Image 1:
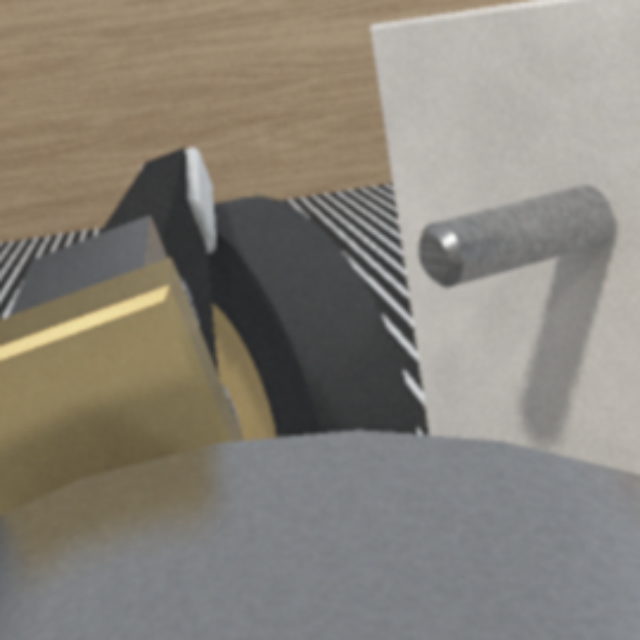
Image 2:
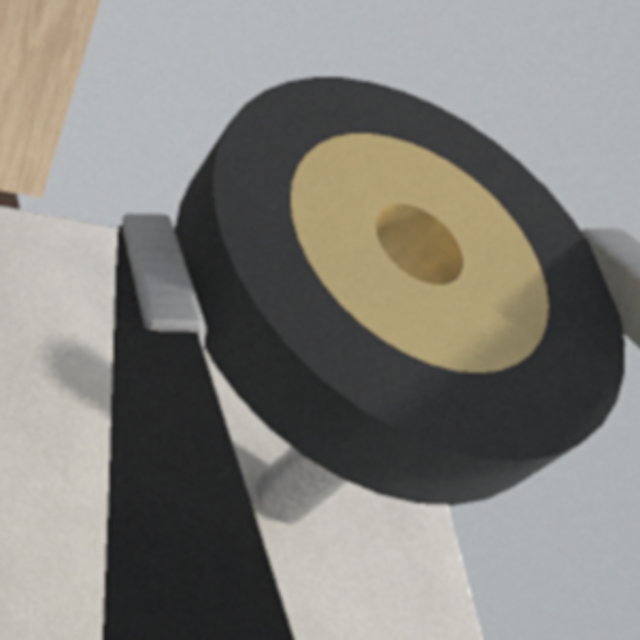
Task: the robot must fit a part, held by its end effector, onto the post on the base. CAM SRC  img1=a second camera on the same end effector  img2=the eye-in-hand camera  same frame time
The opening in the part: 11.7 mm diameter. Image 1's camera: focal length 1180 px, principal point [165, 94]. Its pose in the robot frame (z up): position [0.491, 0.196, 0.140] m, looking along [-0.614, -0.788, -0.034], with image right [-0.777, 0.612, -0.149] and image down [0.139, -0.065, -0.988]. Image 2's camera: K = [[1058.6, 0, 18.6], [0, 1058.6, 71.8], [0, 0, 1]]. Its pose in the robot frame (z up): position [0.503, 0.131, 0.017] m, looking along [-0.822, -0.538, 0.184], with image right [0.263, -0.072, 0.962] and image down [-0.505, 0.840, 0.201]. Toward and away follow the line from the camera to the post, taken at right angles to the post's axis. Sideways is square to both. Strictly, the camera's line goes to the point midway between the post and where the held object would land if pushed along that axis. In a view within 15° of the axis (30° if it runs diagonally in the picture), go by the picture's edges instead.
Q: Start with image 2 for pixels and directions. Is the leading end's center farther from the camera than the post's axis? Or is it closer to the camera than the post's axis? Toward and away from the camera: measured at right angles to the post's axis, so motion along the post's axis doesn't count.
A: closer
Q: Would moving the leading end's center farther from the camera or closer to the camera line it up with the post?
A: farther
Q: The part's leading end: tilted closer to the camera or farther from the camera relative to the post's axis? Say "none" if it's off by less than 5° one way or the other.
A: none
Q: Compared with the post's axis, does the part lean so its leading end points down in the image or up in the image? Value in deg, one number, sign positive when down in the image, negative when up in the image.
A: 0
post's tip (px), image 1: [433, 257]
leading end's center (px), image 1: [294, 392]
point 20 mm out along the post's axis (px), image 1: [315, 288]
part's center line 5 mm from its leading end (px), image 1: [263, 402]
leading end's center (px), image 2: [364, 298]
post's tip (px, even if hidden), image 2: [374, 416]
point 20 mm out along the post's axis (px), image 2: [450, 351]
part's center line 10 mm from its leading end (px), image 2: [405, 257]
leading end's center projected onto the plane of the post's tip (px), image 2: [284, 381]
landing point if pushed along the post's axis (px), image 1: [431, 350]
